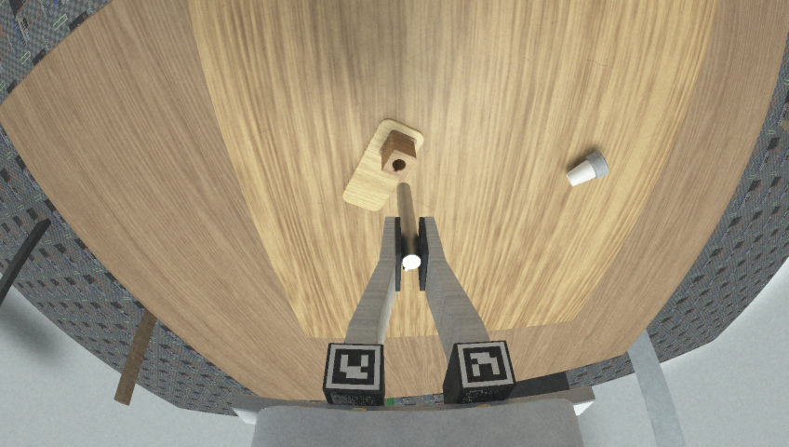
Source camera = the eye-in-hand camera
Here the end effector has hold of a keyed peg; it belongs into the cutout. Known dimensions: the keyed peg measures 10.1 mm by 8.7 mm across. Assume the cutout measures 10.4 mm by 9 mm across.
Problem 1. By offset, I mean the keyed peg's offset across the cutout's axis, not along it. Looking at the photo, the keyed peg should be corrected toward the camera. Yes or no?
No
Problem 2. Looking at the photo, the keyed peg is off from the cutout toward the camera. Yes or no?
Yes
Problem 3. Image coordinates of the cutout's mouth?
[398, 165]
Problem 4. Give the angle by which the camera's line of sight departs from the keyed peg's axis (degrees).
27.7°
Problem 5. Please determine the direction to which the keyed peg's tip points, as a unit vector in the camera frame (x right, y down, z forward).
[-0.03, -0.55, 0.83]
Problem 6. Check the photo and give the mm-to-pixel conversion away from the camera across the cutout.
1.2
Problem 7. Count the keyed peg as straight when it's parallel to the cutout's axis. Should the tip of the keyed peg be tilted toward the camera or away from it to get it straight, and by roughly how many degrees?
Toward the camera, 10.5°
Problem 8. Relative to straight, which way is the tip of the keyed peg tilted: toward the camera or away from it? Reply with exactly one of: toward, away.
away
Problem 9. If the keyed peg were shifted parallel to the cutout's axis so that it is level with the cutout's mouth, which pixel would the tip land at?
[401, 162]
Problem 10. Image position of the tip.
[403, 188]
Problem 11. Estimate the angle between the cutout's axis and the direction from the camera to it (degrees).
34.2°
